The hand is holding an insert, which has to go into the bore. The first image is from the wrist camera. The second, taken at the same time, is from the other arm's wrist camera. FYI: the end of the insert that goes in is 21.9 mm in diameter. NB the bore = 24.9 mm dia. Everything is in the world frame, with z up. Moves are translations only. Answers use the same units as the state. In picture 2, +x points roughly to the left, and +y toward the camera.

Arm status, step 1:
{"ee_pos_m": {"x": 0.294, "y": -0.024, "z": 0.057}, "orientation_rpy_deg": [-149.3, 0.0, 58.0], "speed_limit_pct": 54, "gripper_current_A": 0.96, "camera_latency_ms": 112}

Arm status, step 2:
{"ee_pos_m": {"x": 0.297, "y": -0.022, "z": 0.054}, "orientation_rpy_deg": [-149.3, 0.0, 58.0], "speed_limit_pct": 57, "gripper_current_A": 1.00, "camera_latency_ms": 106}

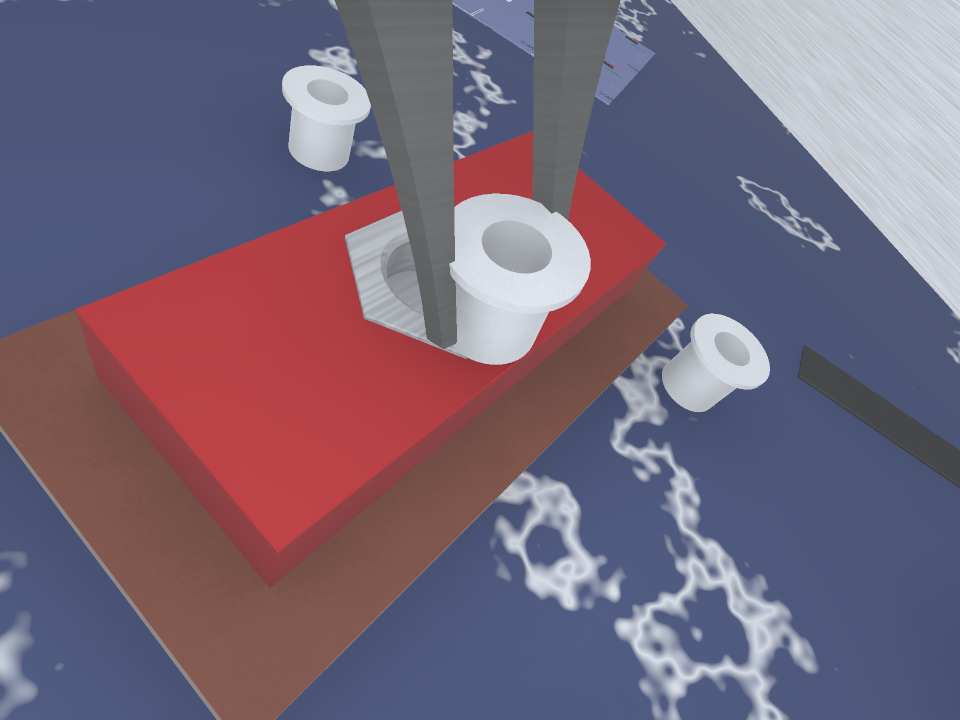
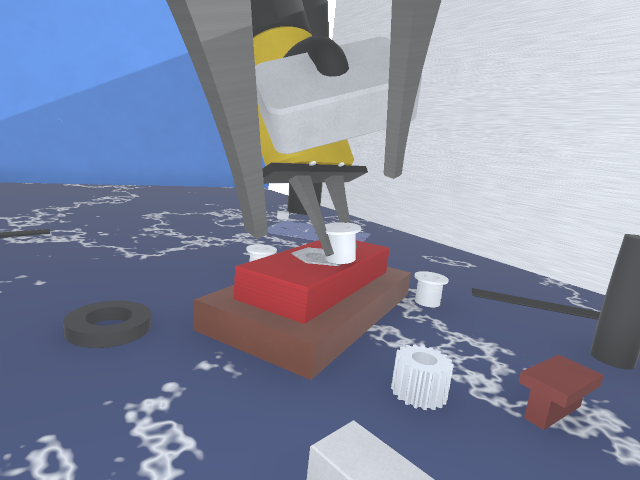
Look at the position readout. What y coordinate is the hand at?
-0.022
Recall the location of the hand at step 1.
{"x": 0.294, "y": -0.024, "z": 0.057}
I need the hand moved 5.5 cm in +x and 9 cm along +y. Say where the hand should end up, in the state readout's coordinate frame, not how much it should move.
{"x": 0.352, "y": 0.068, "z": 0.054}
